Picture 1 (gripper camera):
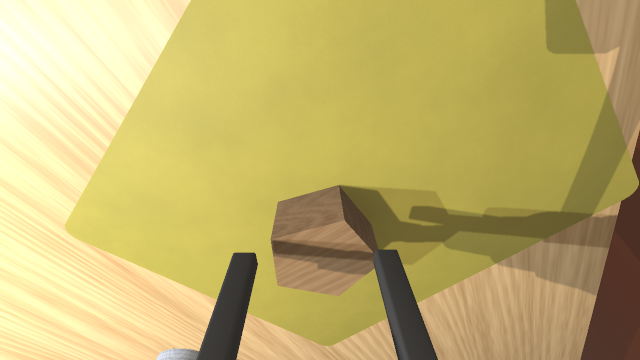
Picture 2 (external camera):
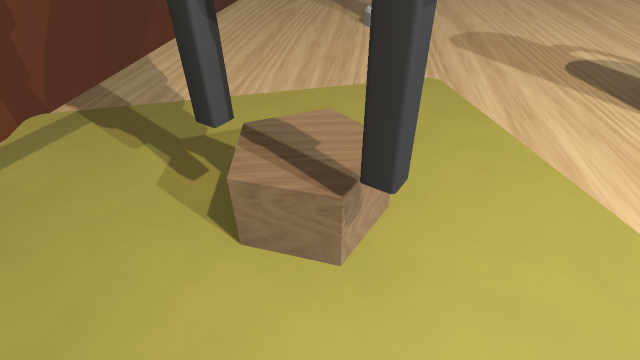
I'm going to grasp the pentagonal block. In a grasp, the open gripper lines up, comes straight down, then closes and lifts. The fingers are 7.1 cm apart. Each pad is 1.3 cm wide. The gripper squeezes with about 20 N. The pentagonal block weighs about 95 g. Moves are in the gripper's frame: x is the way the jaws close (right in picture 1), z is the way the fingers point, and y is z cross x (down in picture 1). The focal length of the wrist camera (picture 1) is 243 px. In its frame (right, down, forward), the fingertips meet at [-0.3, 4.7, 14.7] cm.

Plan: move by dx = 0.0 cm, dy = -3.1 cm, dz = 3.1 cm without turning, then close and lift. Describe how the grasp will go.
The fingers miss it, and close on air.

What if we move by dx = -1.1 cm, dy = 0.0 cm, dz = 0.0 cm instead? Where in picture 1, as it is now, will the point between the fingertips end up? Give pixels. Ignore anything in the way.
[297, 258]

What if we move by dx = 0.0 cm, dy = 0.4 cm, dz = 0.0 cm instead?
[315, 262]
